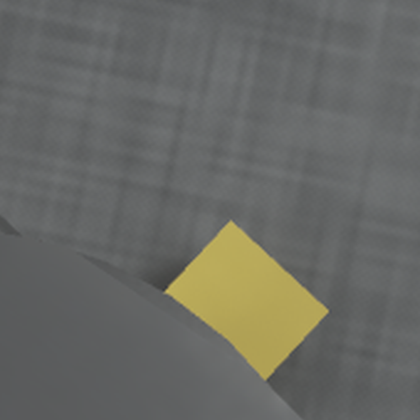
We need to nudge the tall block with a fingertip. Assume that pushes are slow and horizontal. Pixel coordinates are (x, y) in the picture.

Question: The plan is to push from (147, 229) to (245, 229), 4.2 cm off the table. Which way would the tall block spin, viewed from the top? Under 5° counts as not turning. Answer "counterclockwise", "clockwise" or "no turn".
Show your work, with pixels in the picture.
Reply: In the picture, it goes mostly right.
The center of mass is at (229, 319).
The push's line passes above the center of mass.
Pushing right, above the center of mass, turns it clockwise.
Answer: clockwise
